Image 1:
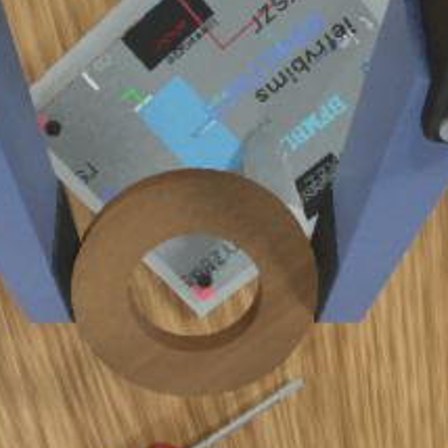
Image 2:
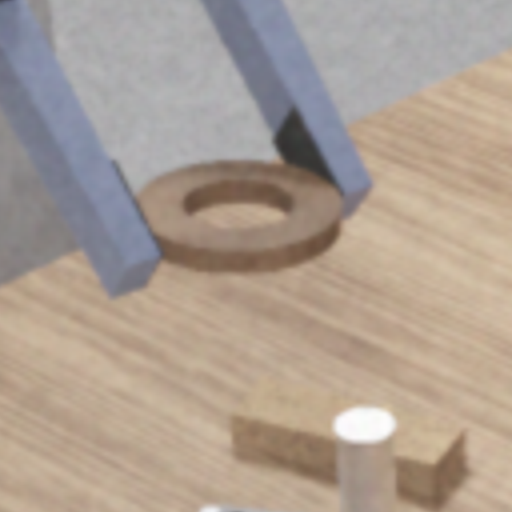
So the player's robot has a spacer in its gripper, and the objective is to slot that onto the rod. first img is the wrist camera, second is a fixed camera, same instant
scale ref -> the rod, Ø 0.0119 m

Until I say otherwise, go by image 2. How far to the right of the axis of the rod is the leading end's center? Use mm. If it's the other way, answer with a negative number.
-22.6

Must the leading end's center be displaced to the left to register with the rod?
No

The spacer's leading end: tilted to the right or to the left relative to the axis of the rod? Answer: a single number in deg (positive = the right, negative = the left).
-2
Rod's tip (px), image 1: [281, 227]
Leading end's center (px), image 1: [194, 280]
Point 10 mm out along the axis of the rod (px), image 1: [285, 246]
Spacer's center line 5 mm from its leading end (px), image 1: [195, 294]
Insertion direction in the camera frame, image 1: [0.00, -0.46, 0.89]
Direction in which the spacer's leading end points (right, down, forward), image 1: [-0.05, -0.45, 0.89]
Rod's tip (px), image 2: [364, 424]
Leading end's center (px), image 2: [239, 228]
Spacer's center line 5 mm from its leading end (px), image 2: [238, 204]
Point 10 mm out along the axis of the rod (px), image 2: [362, 383]
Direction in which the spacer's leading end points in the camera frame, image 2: [-0.05, 0.84, 0.54]
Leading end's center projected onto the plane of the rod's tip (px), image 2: [255, 432]
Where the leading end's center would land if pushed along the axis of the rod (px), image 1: [194, 181]

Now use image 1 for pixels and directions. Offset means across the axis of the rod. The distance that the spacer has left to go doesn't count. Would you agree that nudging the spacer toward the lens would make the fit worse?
Yes
